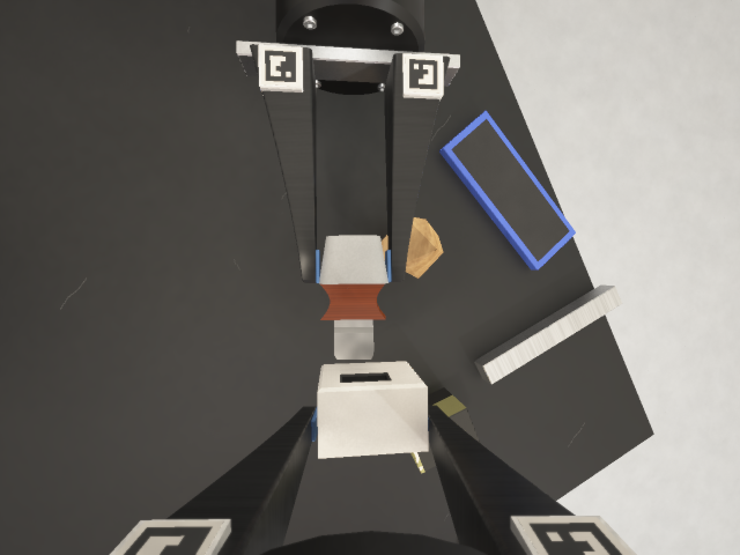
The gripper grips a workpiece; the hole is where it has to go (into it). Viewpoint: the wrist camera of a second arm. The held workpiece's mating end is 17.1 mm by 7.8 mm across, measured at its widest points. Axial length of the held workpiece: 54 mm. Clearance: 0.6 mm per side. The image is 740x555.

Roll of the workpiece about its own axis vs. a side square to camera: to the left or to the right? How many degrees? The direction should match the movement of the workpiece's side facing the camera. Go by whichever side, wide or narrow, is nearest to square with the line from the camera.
5° left
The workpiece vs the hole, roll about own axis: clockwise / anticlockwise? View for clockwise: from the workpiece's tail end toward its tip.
clockwise
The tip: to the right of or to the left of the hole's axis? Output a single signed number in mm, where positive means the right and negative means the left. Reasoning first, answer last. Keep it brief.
Tip at (354, 357), hole at (365, 377)
Gap along the axis ≈ 4.0 mm
Pushed straight in, it lands at (354, 366)
Its miss has a component of 10.1 px to the left
Scale that way ≈ 2.35 px/mm
Offset = 10.1 / 2.35 = 4.3 mm
Answer: -4.3
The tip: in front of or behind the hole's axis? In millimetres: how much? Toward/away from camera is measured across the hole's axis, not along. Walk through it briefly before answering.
Tip at (354, 357), hole at (365, 377)
Gap along the axis ≈ 4.0 mm
Pushed straight in, it lands at (354, 366)
Its miss has a component of 11.3 px away from the viewer
Scale that way ≈ 0.7 px/mm
Offset = 11.3 / 0.7 = 16.1 mm
Answer: 16.1 mm behind
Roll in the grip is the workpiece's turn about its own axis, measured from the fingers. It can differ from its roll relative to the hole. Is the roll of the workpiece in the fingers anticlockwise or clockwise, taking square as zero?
clockwise
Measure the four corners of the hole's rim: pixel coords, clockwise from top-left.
(341, 374), (385, 373), (389, 380), (342, 382)
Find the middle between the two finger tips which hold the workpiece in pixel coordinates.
(353, 282)
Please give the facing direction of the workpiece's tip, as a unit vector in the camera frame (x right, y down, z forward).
[0.01, 1.00, 0.01]
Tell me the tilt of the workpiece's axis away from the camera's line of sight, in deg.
76
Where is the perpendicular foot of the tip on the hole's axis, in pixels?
(364, 367)
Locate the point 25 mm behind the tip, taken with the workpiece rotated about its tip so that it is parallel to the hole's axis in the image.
(354, 301)
